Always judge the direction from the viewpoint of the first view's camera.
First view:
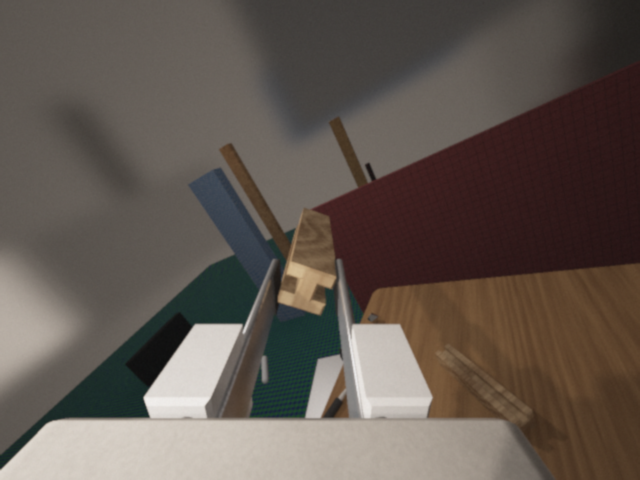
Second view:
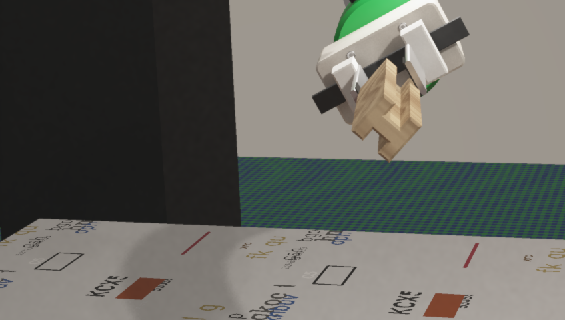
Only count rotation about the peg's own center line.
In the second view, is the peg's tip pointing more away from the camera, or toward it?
Toward
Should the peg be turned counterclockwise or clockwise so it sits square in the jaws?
Counterclockwise
